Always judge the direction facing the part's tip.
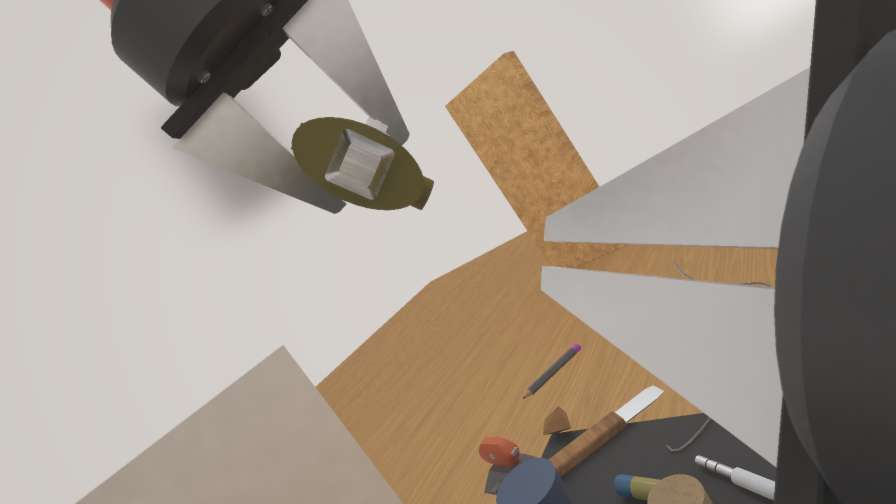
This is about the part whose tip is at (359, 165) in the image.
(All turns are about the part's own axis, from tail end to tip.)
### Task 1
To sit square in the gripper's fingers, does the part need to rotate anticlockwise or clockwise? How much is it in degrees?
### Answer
20° clockwise
